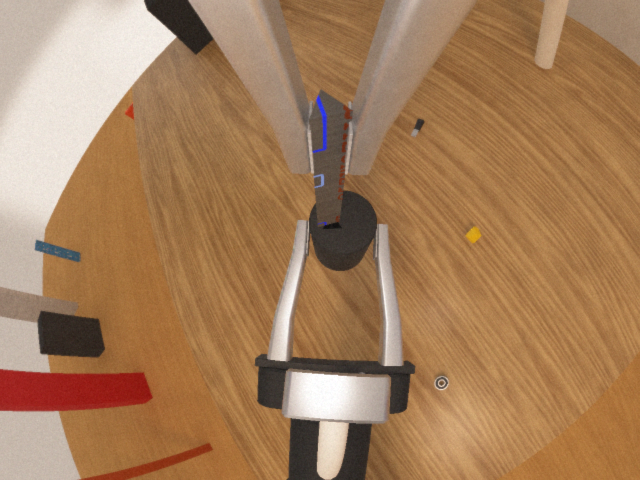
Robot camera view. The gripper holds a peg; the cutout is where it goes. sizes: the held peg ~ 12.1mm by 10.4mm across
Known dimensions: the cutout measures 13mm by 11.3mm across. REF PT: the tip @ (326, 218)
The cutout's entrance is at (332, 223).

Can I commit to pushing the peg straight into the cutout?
Not yet. Twist the peg 15° clockwise, as seen from its tail end. Shift the peg 3 mm right and 8 mm farther from the camera. Then slide it straight in.
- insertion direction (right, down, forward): [0.03, 0.27, 0.96]
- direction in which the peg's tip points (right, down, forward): [0.02, 0.27, 0.96]
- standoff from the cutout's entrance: 31 mm
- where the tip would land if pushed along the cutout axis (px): (327, 234)
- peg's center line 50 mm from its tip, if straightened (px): (325, 174)
